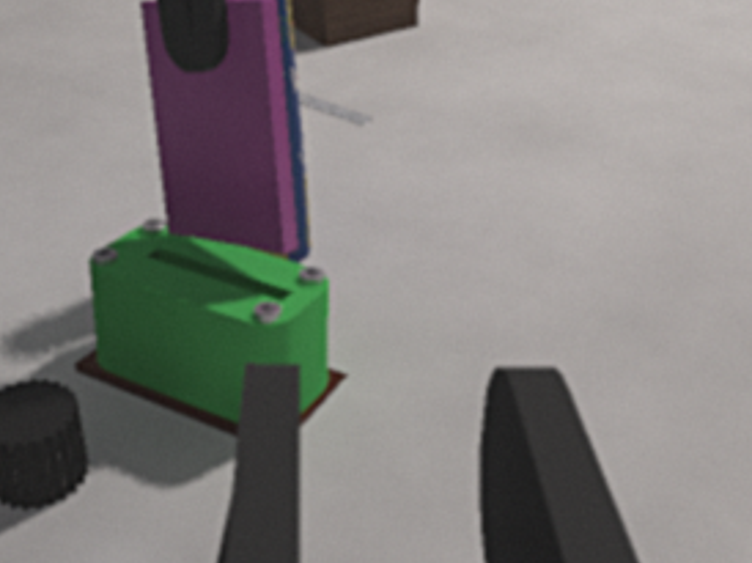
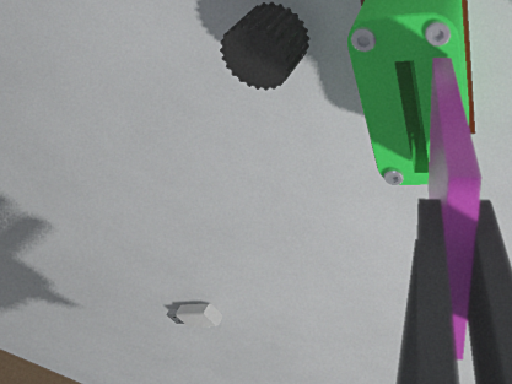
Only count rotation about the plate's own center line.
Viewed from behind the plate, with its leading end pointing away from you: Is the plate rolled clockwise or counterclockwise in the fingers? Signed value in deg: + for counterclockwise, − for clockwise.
0
